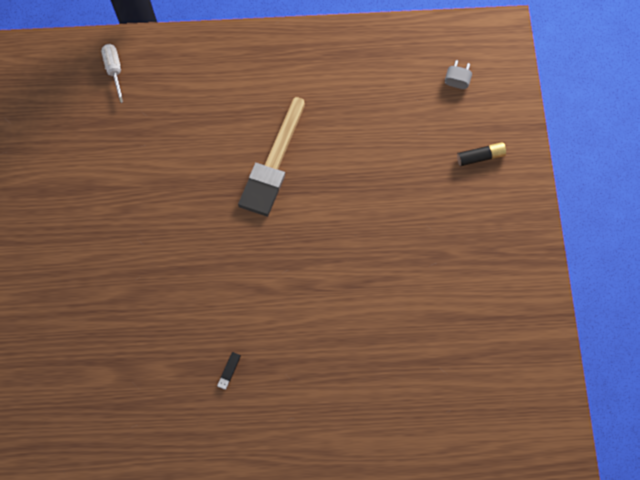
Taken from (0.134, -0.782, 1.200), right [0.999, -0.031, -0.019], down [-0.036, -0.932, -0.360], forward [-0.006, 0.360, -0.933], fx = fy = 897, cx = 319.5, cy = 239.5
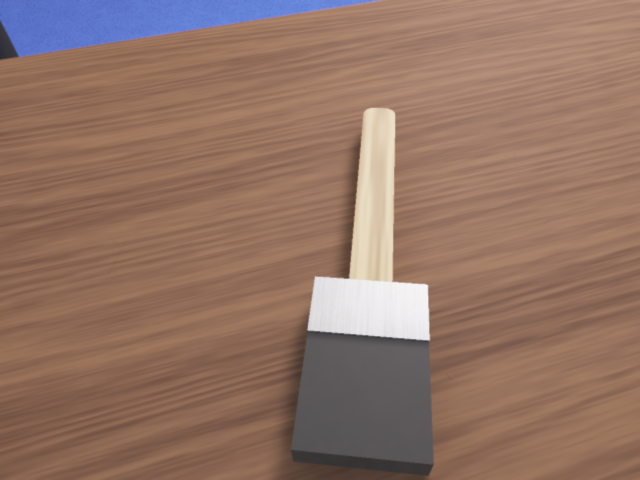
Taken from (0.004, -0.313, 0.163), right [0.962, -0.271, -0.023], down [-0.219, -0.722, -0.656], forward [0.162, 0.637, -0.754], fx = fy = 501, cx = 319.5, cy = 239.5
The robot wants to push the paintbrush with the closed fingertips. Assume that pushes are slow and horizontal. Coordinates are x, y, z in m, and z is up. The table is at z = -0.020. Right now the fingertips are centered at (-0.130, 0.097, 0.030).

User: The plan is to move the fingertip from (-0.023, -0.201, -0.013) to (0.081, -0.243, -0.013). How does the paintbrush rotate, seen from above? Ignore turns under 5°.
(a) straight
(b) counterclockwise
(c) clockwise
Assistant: b
